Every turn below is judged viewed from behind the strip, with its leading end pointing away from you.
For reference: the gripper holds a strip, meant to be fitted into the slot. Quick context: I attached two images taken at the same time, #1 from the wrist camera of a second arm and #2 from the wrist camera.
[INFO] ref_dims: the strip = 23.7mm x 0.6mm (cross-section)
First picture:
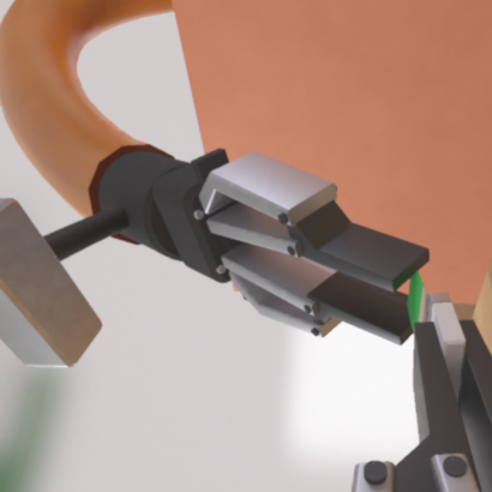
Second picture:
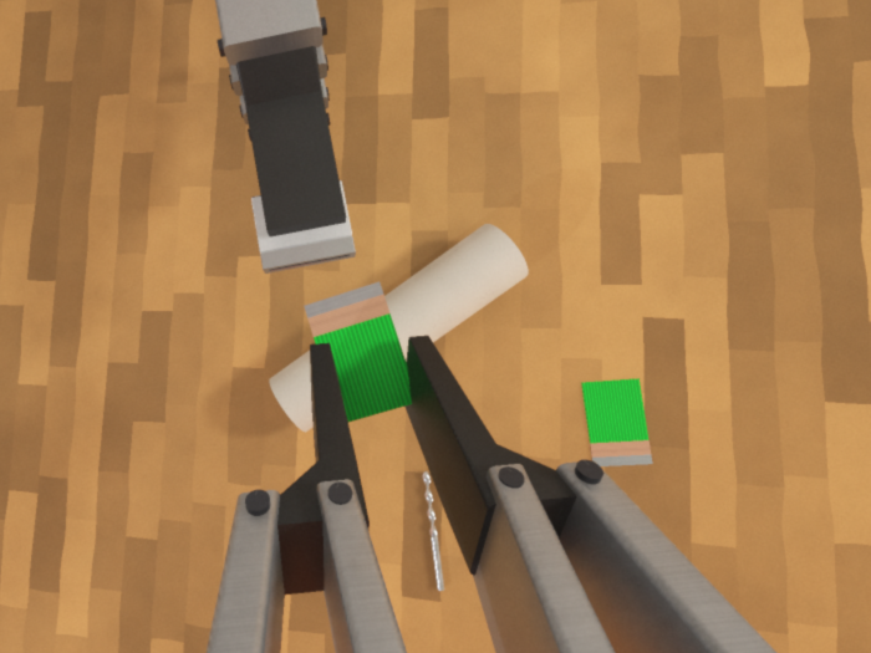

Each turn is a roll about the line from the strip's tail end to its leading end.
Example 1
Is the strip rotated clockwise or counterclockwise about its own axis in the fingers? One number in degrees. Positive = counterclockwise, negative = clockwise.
12
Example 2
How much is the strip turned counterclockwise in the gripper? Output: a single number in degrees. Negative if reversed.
12
